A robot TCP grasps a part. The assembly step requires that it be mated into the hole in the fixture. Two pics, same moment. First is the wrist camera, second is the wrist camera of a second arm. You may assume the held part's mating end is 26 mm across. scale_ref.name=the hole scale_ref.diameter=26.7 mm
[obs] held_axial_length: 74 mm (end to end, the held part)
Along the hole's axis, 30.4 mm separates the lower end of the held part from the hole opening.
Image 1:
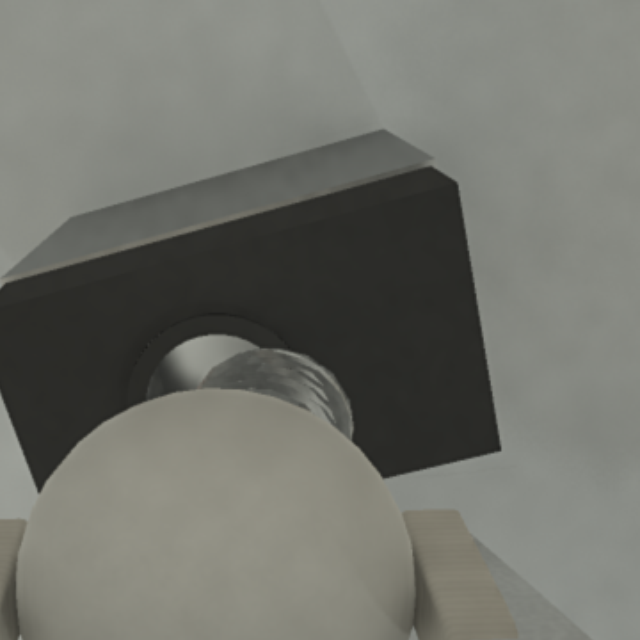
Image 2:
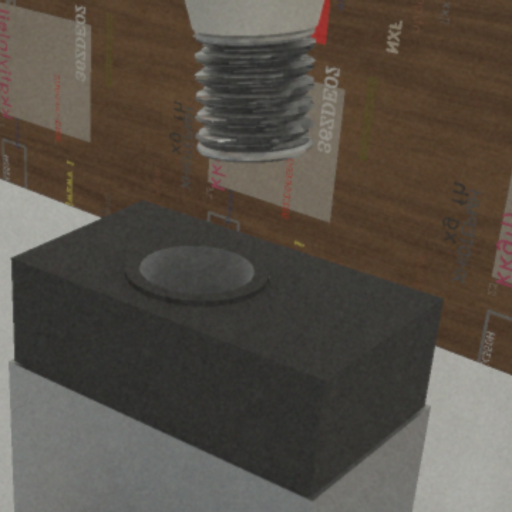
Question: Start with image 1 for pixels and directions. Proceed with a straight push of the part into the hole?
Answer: Not yet. Tilt the part's tail end 7.1 degrees to the right, pivoting on its leading end. Shift the part 9.1 mm to the left and 7.1 mm further from the camera. Then guide it straight in.
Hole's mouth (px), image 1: [218, 406]
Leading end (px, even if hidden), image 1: [271, 426]
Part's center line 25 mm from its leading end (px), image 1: [250, 487]
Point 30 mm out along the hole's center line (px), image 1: [211, 465]
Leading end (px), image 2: [254, 149]
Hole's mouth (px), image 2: [196, 268]
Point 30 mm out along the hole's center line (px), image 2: [203, 145]
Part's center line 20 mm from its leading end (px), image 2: [254, 55]
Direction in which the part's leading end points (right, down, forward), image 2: [0.05, 0.90, 0.43]
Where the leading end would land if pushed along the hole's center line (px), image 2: [244, 276]
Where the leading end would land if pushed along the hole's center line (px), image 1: [268, 370]
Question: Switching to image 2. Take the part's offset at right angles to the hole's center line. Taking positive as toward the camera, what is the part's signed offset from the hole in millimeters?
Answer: +2.7 mm
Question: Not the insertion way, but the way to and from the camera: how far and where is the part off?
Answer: 2.7 mm too close to the camera
